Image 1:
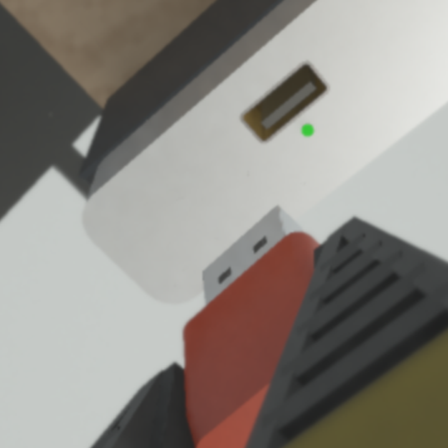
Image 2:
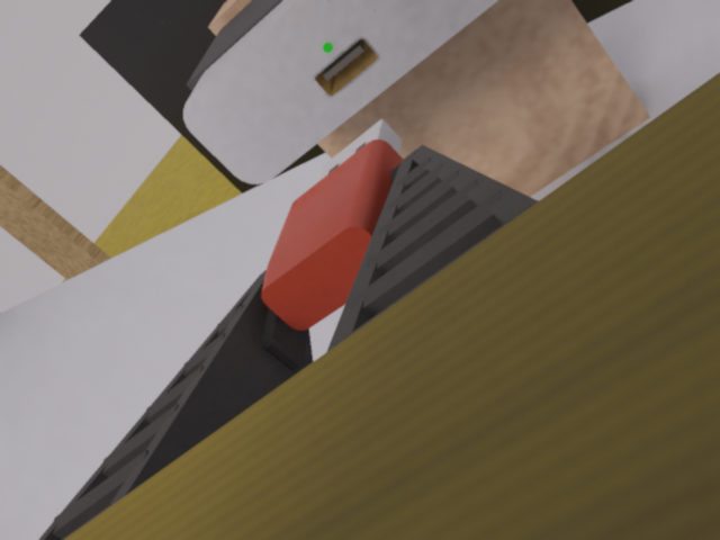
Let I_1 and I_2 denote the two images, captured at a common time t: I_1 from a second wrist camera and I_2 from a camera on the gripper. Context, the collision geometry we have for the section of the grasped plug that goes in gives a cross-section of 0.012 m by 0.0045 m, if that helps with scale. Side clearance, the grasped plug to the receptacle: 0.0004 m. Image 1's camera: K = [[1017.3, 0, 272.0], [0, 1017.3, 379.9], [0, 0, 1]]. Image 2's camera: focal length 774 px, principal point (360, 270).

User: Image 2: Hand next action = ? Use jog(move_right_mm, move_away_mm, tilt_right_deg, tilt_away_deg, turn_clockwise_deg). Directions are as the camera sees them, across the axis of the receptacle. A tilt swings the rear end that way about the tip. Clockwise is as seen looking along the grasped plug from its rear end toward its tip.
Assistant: jog(-4.4, 3.0, 5, -1, 2)
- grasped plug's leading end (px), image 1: (252, 250)
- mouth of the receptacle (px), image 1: (284, 103)
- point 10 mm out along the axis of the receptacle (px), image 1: (286, 126)
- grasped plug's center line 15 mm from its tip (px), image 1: (264, 315)
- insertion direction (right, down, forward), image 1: [-0.01, -0.55, 0.83]
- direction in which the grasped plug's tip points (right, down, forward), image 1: [-0.10, -0.55, 0.83]
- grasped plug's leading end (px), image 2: (362, 152)
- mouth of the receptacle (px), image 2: (346, 68)
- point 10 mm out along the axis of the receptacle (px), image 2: (343, 86)
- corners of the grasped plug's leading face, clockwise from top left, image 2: (323, 165), (382, 117), (402, 140), (343, 185)
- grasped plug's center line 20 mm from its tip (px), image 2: (343, 221)
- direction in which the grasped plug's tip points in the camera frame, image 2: [0.12, -0.56, 0.82]
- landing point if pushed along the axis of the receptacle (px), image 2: (369, 55)
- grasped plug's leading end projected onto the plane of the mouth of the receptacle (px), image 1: (253, 119)
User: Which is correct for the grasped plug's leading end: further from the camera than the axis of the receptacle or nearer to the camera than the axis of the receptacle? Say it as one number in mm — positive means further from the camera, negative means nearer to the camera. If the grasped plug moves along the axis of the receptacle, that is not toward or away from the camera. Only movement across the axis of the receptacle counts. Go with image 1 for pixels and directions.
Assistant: 2.4
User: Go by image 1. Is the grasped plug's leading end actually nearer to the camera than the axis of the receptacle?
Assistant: no
